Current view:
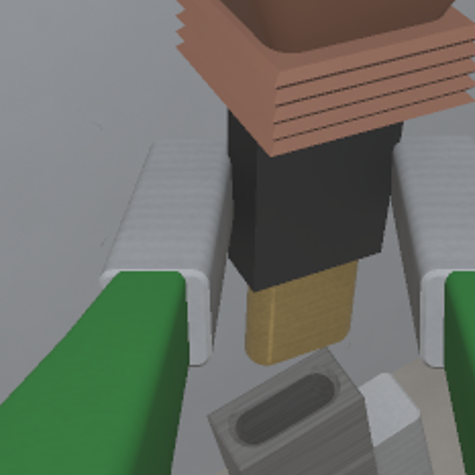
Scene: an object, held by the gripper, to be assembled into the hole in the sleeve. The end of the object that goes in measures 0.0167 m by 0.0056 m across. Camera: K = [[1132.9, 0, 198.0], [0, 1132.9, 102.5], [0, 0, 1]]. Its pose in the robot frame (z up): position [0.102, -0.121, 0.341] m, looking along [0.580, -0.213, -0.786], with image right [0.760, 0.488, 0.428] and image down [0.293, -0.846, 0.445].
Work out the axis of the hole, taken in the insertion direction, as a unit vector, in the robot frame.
[0.75, -0.64, -0.16]
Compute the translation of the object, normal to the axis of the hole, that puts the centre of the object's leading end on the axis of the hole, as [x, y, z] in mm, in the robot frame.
[-2.9, -3.2, -0.8]
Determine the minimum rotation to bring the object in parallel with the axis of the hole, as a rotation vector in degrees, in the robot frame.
[5, 2, 16]
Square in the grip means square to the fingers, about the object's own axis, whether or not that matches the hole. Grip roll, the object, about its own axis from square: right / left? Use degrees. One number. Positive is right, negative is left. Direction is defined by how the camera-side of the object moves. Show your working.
Across its tip, its midline runs from (249,357) to (343,325)
Square in the fingers, that would run from (243,337) to (351,344)
So it's rolled about 29° right
So: 29
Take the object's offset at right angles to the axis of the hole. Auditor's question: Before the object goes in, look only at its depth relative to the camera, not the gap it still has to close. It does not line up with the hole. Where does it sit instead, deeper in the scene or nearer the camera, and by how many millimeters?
Deeper in the scene, 0.7 mm
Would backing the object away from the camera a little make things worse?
Yes
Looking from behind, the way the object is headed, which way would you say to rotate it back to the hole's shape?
Counterclockwise.
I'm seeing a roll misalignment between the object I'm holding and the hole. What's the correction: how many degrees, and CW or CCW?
2° CCW
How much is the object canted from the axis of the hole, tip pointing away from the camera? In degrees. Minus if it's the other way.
-10
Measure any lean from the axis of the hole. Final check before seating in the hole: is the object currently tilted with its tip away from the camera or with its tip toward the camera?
It is tilted with its tip 10° toward the camera.
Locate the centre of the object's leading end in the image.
(297,340)
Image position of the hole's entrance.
(284,405)
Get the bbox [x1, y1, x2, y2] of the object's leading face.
[247, 317, 346, 365]
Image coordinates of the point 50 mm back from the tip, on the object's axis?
(322,44)
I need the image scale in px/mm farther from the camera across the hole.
5.8
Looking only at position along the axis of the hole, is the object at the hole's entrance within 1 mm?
no
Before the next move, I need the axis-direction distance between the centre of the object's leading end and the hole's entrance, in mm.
15.3 mm
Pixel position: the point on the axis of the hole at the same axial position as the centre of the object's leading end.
(269,352)
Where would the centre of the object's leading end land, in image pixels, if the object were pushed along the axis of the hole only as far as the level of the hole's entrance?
(310,394)
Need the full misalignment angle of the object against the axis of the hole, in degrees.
17°
